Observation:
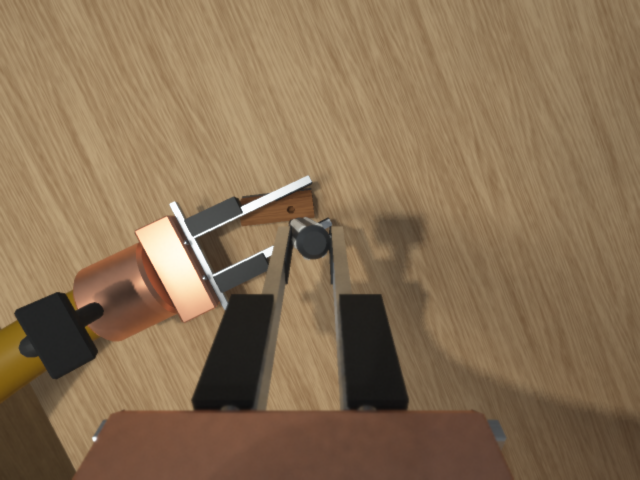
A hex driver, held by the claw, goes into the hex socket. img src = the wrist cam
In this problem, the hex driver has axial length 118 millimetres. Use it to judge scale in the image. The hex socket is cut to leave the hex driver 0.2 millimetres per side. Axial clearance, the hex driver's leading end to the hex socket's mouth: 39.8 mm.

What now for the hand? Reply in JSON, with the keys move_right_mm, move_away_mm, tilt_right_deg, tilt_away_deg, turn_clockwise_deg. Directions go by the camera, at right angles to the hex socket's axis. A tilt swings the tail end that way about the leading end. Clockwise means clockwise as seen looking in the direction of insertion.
{"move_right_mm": -2.9, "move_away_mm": 0.6, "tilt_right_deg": -6, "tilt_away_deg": 15, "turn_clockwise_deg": -6}
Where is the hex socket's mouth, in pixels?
(290, 209)
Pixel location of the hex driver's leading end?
(292, 223)
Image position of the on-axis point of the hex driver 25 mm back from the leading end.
(295, 226)
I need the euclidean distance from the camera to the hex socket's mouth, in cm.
33.0 cm
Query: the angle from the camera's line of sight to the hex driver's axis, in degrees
7
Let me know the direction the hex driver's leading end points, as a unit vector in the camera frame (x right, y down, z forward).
[-0.17, -0.13, 0.98]
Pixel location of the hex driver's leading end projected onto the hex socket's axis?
(289, 223)
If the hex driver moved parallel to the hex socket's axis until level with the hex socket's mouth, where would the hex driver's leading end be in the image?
(293, 209)
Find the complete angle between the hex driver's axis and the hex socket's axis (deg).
16
